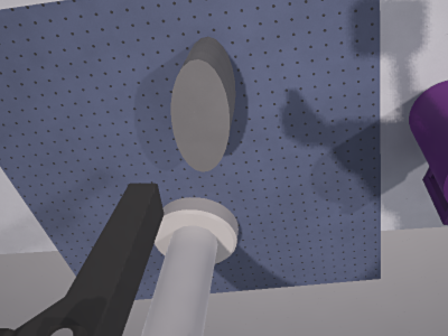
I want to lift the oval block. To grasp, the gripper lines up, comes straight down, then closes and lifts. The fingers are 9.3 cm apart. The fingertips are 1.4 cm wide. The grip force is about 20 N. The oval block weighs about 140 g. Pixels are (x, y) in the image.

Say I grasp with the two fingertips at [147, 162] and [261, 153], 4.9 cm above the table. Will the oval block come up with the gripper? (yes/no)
no
